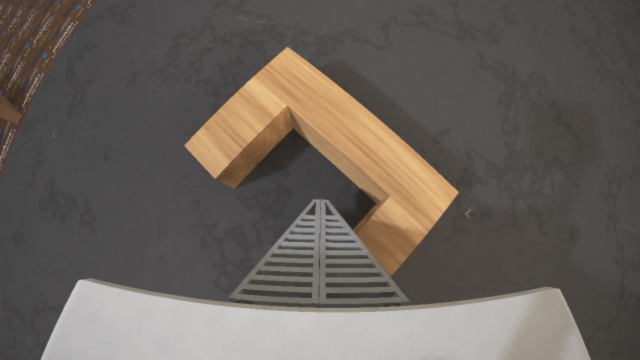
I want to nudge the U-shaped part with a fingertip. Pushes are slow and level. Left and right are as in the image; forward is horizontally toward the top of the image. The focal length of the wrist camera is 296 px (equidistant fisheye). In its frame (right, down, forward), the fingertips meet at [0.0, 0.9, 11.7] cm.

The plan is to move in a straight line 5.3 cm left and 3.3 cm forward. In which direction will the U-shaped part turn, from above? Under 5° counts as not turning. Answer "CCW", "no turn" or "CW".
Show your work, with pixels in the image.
The push goes from [320, 203] to [201, 128].
In the image, it goes mostly left.
The center of mass is at [329, 164].
The push's line passes below the center of mass.
Pushing left, below the center of mass, turns it clockwise.
Answer: CW

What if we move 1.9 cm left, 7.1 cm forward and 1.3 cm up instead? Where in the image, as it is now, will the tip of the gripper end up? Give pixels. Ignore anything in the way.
[276, 34]

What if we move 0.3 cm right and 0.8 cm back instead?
[329, 224]
